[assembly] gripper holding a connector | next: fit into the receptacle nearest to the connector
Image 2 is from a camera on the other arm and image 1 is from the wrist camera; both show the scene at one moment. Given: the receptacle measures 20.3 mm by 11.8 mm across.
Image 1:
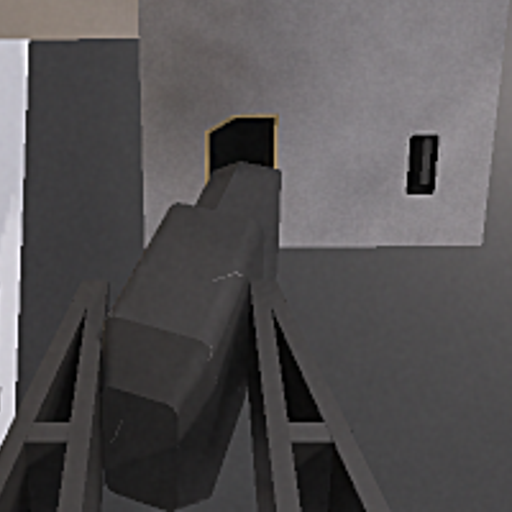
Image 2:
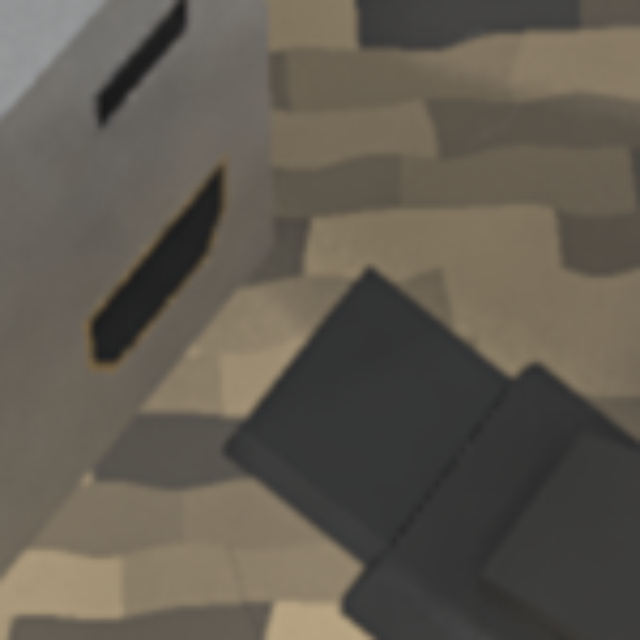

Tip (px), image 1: [246, 213]
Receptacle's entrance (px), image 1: [240, 166]
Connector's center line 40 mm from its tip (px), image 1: [159, 406]
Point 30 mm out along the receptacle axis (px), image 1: [253, 285]
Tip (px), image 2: [287, 365]
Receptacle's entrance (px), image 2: [159, 275]
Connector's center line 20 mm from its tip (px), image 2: [463, 506]
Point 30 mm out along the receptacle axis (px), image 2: [439, 438]
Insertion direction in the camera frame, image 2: [-0.84, -0.47, 0.29]
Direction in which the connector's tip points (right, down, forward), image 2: [-0.78, -0.62, -0.01]
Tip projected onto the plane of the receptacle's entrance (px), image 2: [151, 286]
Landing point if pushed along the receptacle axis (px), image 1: [240, 160]

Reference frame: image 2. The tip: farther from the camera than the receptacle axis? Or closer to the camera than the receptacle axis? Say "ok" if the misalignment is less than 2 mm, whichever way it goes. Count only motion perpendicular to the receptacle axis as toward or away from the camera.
ok

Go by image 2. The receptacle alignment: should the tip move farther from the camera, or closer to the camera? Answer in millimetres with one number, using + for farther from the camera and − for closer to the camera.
0

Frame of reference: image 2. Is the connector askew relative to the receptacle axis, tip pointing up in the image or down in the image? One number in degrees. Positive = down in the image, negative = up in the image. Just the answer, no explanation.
-8

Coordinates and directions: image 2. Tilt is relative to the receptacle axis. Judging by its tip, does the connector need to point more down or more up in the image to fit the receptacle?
down

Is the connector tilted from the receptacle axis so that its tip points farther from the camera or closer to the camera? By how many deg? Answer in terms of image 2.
Closer, 18°

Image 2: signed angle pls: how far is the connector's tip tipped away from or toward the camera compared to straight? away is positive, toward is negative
-18°

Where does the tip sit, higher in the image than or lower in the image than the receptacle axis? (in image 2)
Lower

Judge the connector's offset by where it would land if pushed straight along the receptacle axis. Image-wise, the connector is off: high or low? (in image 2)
Low
